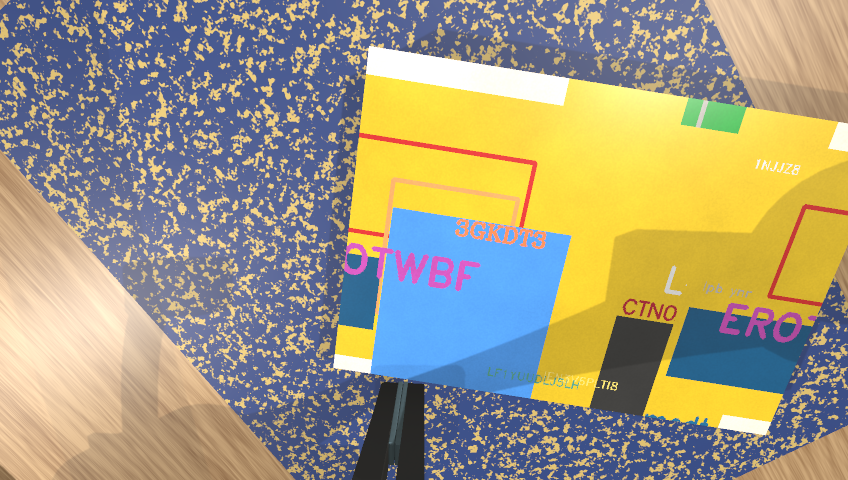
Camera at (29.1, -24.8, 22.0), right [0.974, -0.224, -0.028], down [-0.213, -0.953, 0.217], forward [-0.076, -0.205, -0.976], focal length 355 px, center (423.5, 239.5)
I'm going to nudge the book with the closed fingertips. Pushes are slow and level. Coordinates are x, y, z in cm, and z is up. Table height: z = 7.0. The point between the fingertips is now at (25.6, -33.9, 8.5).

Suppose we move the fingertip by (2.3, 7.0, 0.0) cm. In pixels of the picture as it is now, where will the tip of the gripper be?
(418, 221)

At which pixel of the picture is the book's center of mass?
(577, 254)

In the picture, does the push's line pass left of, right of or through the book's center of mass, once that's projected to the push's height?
Left of it

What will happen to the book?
It slides, and turns clockwise by about 30° (seen from above).

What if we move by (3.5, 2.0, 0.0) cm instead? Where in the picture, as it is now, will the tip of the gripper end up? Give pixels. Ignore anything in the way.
(475, 332)

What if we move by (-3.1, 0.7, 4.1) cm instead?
(293, 469)

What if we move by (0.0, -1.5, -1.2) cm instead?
(413, 402)

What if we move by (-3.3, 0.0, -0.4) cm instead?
(333, 397)

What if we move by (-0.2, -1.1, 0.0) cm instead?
(403, 412)
